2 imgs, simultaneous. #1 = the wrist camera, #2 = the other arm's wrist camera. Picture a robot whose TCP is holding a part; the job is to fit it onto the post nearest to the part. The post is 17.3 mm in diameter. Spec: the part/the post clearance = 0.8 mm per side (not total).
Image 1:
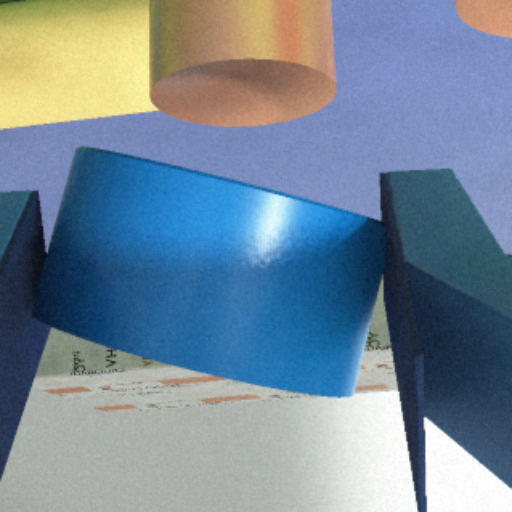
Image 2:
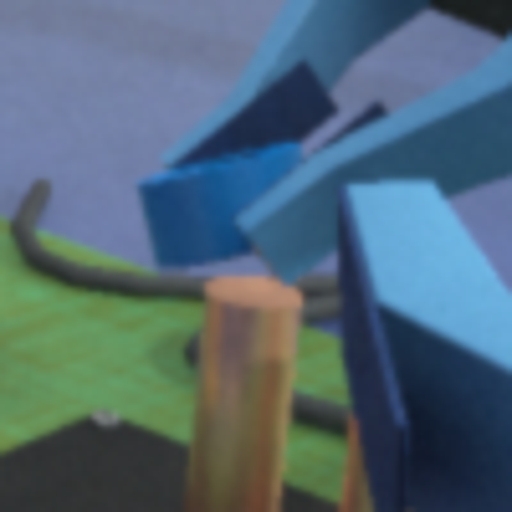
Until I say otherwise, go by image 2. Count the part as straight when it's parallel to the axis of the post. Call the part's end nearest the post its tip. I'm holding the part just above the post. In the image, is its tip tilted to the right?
Yes

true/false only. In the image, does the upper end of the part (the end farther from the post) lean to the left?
true

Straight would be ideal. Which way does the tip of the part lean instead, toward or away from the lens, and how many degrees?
Toward the lens, 11°

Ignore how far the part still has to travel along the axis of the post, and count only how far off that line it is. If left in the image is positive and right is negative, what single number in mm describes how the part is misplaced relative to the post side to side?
+3.4 mm
